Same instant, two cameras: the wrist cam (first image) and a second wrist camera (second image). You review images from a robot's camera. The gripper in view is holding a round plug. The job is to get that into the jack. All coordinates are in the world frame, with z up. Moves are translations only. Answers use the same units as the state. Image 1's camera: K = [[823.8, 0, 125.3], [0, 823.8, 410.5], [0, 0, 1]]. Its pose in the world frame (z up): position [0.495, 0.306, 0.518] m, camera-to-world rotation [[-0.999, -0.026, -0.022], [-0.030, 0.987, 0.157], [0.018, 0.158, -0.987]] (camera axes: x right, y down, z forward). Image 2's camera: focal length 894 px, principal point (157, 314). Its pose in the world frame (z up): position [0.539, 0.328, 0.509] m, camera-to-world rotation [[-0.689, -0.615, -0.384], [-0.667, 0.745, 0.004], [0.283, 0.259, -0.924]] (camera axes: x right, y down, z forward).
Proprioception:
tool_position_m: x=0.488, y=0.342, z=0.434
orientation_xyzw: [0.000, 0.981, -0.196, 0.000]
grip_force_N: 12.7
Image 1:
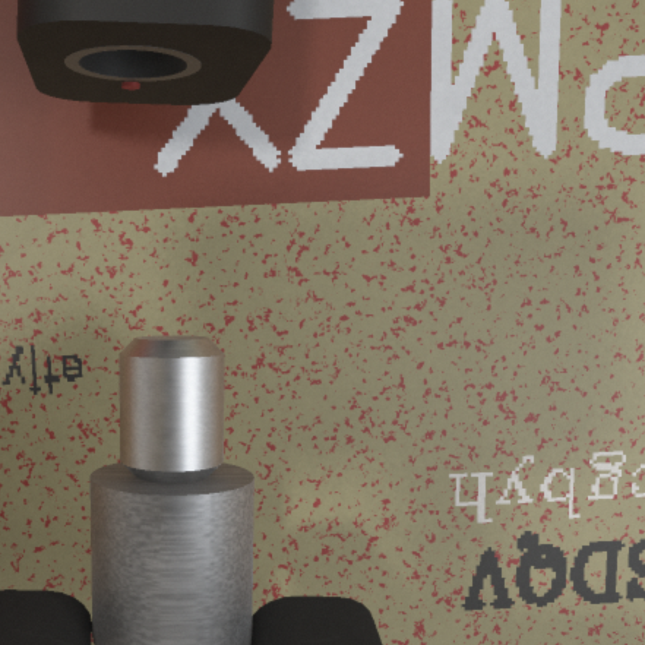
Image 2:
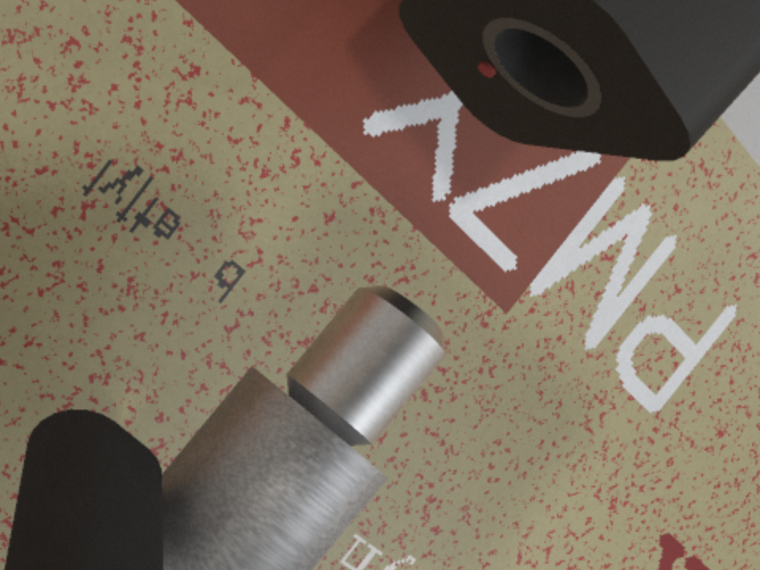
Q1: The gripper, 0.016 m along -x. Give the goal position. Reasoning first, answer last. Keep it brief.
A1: Now at x=0.488, y=0.342, z=0.434
Move by x=-0.016, y=0.000, z=0.000
x: 0.488 - 0.016 = 0.472
y: 0.342 + 0.000 = 0.342
z: 0.434 + 0.000 = 0.434
=> x=0.472, y=0.342, z=0.434
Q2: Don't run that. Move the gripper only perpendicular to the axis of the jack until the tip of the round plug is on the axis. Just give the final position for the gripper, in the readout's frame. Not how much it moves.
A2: x=0.493, y=0.342, z=0.430
